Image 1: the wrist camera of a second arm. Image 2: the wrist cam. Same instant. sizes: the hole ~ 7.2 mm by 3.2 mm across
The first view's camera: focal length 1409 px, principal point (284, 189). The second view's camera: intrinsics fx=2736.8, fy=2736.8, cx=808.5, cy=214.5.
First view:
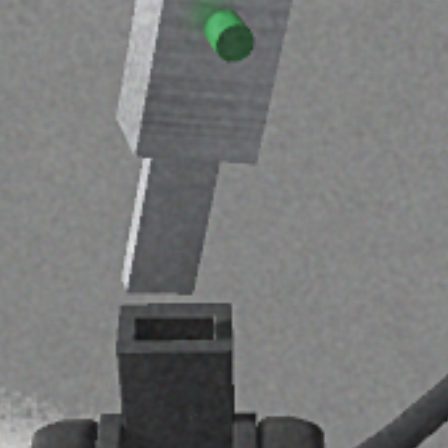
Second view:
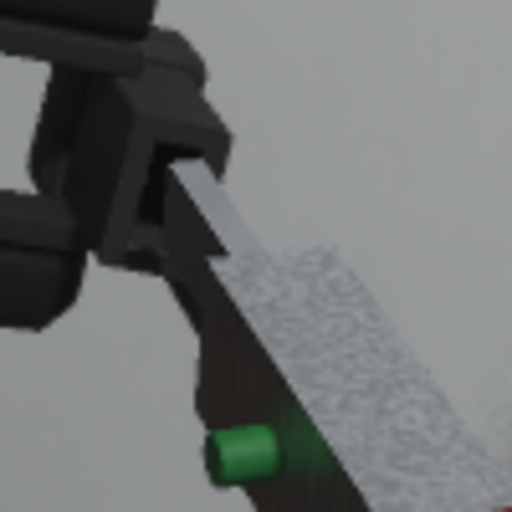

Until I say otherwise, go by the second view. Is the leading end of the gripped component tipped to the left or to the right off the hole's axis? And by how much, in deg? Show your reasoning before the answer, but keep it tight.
Leading end at (180, 201)
30 mm back along its center line: (357, 467)
If it were straight, that would be at (281, 358)
The difference has a component of 74.9 px to the right
At about 17.7 px/mm, that's 74.9 / 17.7 = 4.2 mm
Its back end leans asin(4.2 / 30) = 8° that way, so its leading end points to the left
So: 8° left
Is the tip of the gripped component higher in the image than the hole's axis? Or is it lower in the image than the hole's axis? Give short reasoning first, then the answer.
Leading end at (180, 201), hole at (165, 198)
Gap along the axis ≈ 5.3 mm
Pushed straight in, it lands at (165, 178)
Its miss has a component of 20.6 px toward the top of the picture
Scale that way ≈ 14.27 px/mm
Offset = 20.6 / 14.27 = 1.4 mm
So: higher
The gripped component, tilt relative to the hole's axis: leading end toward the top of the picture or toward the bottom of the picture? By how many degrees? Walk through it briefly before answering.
Leading end at (180, 201)
30 mm back along its center line: (357, 467)
If it were straight, that would be at (281, 358)
The difference has a component of 129.8 px toward the bottom of the picture
At about 16.41 px/mm, that's 129.8 / 16.41 = 7.9 mm
Its back end leans asin(7.9 / 30) = 15° that way, so its leading end points toward the top of the picture
So: 15° up
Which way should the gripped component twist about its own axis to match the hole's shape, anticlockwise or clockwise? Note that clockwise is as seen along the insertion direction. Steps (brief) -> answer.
Across its leading end, its midline runs from (163, 203) to (197, 199)
Matched to the hole, that would run from (164, 199) to (196, 203)
So it's rolled about 15° anticlockwise
So: clockwise
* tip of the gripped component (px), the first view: (157, 287)
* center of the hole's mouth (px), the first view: (174, 327)
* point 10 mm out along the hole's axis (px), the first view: (170, 246)
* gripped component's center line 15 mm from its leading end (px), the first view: (185, 140)
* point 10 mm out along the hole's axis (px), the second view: (194, 244)
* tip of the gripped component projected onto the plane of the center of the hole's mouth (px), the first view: (160, 330)
